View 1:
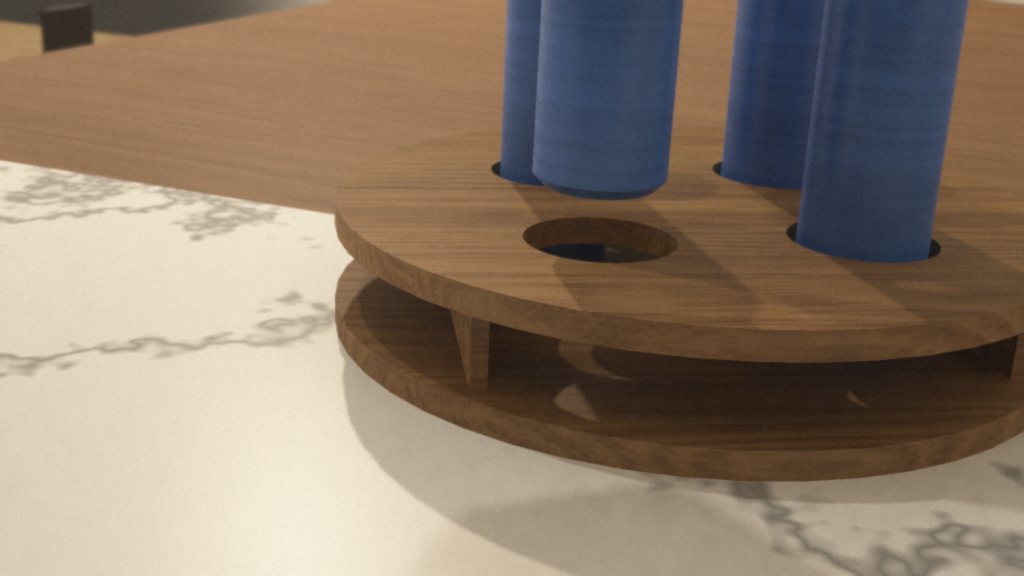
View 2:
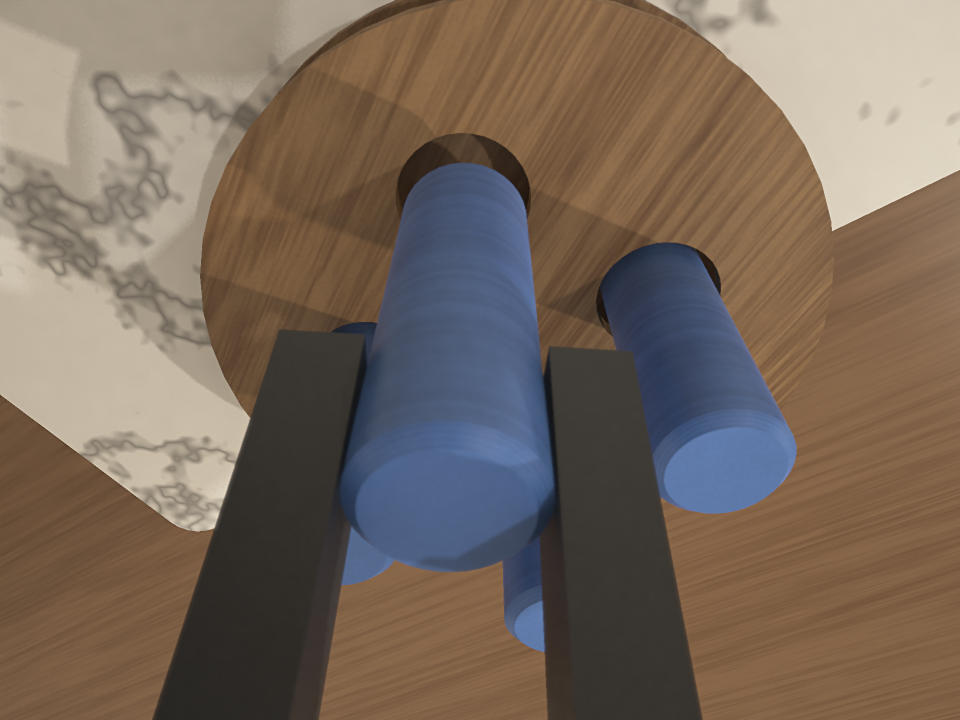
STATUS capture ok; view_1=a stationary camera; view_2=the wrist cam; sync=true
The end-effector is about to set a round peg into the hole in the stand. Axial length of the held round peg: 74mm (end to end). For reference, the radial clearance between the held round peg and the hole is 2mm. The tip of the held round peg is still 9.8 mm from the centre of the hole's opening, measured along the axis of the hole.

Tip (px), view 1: (599, 185)
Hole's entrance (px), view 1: (600, 238)
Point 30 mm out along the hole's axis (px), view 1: (611, 70)
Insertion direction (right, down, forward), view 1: [-0.04, 0.94, 0.33]
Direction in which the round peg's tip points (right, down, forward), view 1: [-0.05, 0.94, 0.33]
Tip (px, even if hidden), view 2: (464, 218)
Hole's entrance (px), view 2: (463, 200)
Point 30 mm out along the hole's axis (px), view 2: (459, 273)
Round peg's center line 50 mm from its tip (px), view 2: (455, 378)
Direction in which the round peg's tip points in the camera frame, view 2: [0.01, -0.60, 0.80]
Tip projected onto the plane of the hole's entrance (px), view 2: (465, 198)
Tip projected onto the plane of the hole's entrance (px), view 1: (595, 238)
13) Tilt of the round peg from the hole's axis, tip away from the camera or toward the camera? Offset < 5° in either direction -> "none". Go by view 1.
none
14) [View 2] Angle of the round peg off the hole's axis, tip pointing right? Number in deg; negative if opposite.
0
